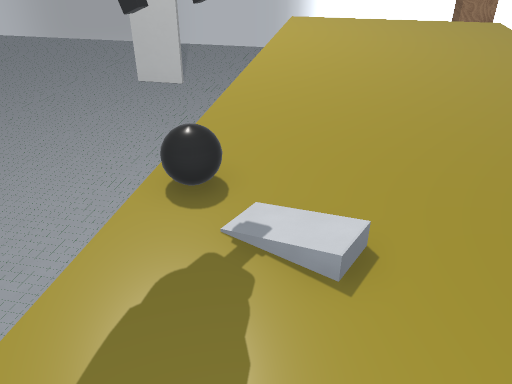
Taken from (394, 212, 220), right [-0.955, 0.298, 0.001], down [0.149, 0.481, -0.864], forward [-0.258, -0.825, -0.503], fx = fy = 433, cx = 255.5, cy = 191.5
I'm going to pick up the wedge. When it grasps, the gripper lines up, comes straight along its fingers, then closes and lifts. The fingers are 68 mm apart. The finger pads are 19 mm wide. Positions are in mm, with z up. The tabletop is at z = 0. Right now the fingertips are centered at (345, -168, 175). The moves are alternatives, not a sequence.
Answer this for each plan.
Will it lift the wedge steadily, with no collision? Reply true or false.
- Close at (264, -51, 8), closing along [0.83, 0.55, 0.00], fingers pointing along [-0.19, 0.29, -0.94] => true
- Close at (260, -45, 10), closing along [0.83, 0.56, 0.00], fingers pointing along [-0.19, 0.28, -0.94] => true
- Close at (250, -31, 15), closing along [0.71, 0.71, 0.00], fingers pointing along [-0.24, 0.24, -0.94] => true
